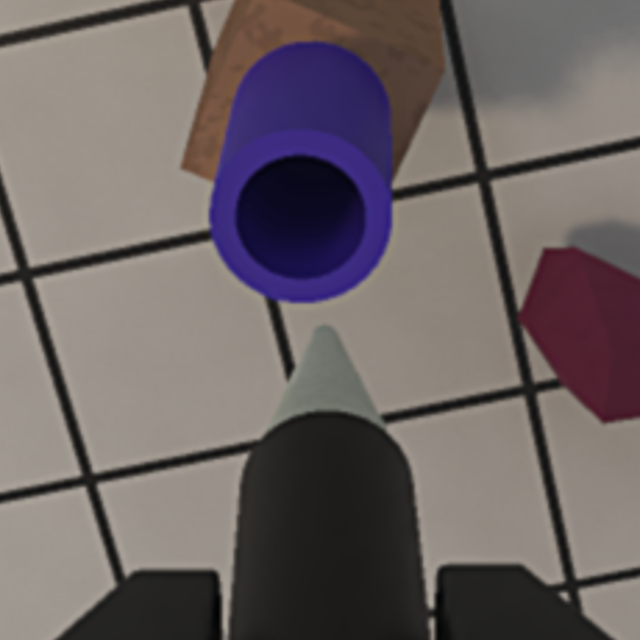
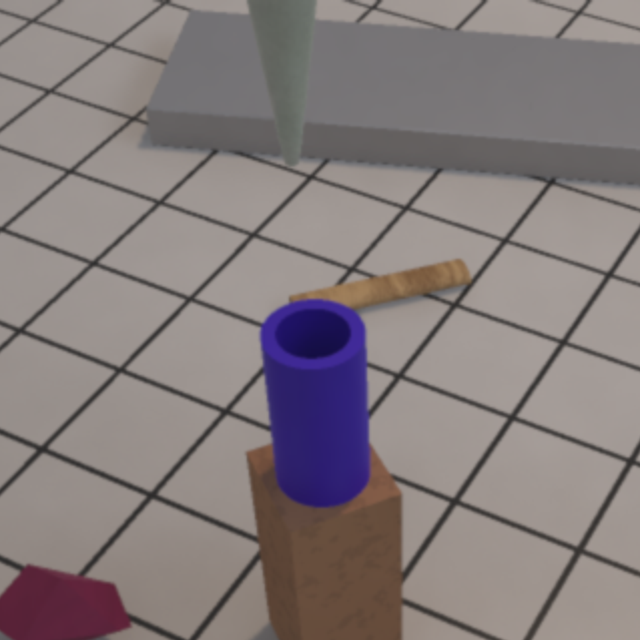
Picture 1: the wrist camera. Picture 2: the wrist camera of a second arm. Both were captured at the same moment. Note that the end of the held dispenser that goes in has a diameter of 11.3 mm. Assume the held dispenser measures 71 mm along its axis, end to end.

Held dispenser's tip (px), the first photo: (324, 337)
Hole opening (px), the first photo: (300, 217)
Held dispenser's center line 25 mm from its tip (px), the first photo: (326, 447)
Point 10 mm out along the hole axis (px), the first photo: (297, 251)
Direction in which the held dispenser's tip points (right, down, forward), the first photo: [-0.04, -0.35, 0.94]
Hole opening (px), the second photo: (313, 333)
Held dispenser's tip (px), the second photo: (291, 161)
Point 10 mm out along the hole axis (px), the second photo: (309, 286)
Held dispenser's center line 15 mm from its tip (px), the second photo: (286, 69)
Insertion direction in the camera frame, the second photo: [-0.02, 0.61, 0.79]
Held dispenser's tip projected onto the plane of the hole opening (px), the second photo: (306, 347)
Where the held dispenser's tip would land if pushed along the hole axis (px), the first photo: (333, 202)
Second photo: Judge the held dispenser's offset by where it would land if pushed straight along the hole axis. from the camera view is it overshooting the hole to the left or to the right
to the left
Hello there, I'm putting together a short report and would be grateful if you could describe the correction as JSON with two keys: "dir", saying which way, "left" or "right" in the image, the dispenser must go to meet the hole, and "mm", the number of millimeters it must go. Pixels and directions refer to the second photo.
{"dir": "right", "mm": 1.3}
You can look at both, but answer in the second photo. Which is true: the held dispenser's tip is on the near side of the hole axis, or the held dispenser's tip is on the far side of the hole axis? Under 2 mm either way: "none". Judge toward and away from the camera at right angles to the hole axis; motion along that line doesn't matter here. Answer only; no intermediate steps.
Near side
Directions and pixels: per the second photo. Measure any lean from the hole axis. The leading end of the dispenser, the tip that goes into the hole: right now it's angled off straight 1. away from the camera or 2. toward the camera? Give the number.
1
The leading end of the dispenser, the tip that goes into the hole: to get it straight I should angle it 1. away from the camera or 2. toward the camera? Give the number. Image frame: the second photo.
2
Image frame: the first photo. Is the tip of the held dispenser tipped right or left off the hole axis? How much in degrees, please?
1° left
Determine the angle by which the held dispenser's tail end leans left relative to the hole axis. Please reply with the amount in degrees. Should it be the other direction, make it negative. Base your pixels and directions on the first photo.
-1
